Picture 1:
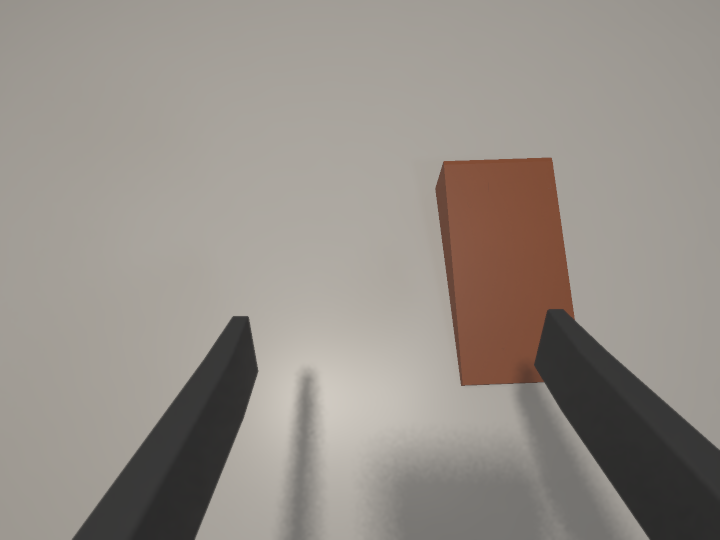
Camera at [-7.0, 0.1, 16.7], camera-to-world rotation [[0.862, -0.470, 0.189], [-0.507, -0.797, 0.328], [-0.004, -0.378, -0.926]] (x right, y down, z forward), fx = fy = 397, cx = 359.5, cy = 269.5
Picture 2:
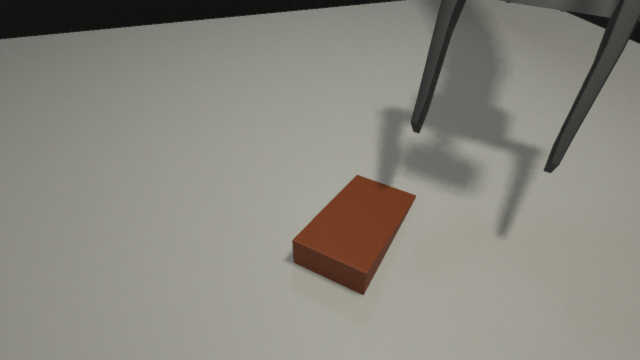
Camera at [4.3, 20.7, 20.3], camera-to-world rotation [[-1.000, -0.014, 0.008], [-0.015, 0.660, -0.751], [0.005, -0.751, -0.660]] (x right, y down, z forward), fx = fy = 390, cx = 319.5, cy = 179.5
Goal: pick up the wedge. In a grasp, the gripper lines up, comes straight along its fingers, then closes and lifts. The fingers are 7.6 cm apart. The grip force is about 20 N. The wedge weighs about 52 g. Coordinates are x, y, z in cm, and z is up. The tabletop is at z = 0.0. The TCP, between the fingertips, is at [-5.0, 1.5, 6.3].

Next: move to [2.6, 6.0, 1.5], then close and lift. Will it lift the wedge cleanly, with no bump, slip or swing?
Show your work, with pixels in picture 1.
Open fingertips: [393, 195] and [561, 192]
Their height above the table: 1.5 cm
Way in: clear.
The fingers overlap it by 1.3 cm from their tips.
Width at the pads: 4.9 cm
Once gripped, the pads press on it head-on.
Weight: about 52 g
Center of mass: [501, 244]
The pads can hold that.
Answer: Yes

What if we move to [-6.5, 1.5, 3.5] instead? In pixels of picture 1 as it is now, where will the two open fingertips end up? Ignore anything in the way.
[233, 386] and [468, 380]

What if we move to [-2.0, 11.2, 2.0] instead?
[249, 148] and [415, 144]

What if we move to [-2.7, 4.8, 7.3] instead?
[271, 192] and [544, 187]

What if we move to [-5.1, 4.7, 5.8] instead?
[210, 258] and [461, 253]
